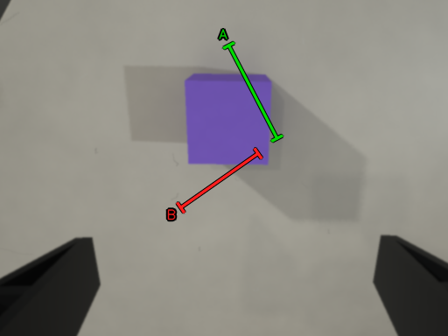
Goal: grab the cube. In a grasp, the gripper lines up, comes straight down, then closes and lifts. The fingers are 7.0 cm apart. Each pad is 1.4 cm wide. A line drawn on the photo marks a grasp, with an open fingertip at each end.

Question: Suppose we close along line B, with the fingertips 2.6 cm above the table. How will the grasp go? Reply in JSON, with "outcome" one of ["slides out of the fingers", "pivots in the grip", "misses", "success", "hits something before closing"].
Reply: {"outcome": "hits something before closing"}
